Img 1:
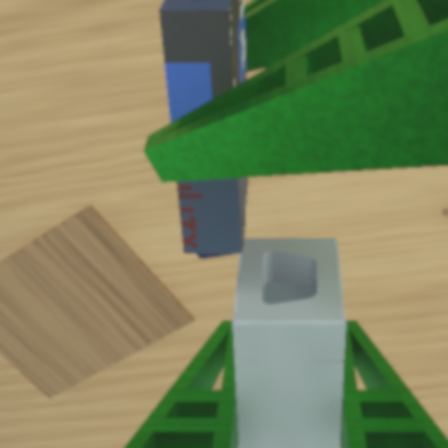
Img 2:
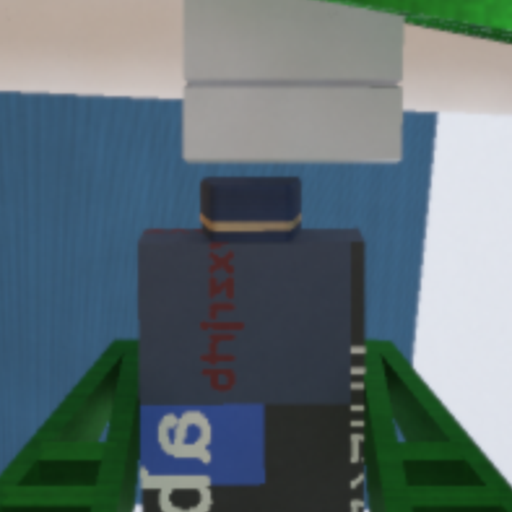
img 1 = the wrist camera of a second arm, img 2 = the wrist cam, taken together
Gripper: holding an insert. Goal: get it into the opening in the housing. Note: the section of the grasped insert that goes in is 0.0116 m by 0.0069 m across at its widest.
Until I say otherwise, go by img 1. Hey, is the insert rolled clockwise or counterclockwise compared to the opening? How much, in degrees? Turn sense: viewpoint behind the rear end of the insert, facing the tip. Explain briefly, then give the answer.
Across its tip, its midline runs from (201, 237) to (243, 237)
Matched to the opening, that would run from (201, 237) to (243, 237)
So it's rolled about 0°
So: 0 deg
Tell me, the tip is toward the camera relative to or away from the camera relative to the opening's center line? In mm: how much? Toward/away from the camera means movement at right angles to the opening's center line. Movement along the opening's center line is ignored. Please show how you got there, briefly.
Img 1: tip at (222, 237), opening at (289, 276)
Img 2: tip at (251, 181), opening at (289, 152)
Let g be the gap along the axis, d the offset away from img 1's camera, and s the offset to the right in img 1
s ≈ -10.1 mm
In img 1 it looks 6.0 mm out along the axis: 0.78 g + 0.62 d + 0.04 s = 6.0
In img 2 it looks -4.3 mm across the axis (right is positive): -1.0 d - 0.02 s = -4.3
Solving: g = 4.6 mm, d = 4.5 mm
So: 4.5 mm away
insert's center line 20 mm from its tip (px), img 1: (214, 120)
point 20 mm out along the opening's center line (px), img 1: (289, 161)
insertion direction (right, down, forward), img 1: [0.00, 0.86, 0.51]
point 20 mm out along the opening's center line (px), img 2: (288, 343)
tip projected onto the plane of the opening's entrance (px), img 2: (251, 141)
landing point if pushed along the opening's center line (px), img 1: (223, 260)
